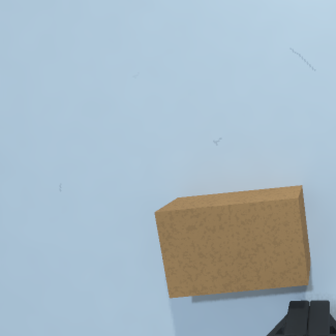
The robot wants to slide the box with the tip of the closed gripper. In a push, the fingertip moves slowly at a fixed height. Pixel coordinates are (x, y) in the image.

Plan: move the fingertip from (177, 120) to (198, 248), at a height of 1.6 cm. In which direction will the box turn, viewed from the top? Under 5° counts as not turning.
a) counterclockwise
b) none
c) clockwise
a
